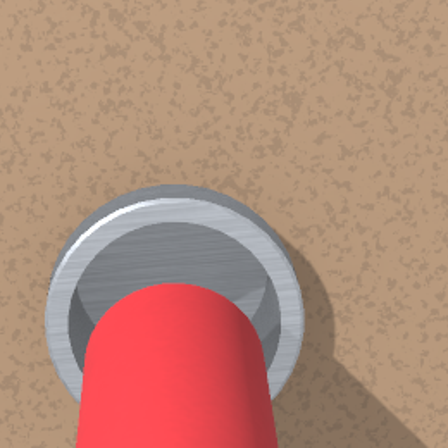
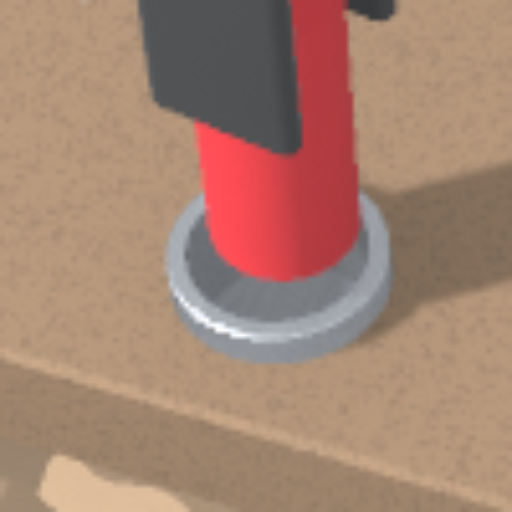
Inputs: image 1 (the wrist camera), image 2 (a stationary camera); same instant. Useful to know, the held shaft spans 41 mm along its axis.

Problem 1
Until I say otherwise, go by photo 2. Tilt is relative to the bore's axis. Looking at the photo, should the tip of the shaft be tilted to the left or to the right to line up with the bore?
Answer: To the right.

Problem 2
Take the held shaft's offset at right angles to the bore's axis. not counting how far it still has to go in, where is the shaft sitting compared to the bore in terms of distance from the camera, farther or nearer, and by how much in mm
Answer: nearer, 1.3 mm

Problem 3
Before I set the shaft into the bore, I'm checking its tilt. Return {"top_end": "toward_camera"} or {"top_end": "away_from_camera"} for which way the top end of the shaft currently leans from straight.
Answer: {"top_end": "toward_camera"}

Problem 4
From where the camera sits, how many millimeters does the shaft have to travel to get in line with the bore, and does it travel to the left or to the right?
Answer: 1.4 mm, to the left

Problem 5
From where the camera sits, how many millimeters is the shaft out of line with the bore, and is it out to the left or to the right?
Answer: 1.4 mm, to the right

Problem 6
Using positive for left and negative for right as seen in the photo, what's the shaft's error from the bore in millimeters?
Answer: -1.4 mm
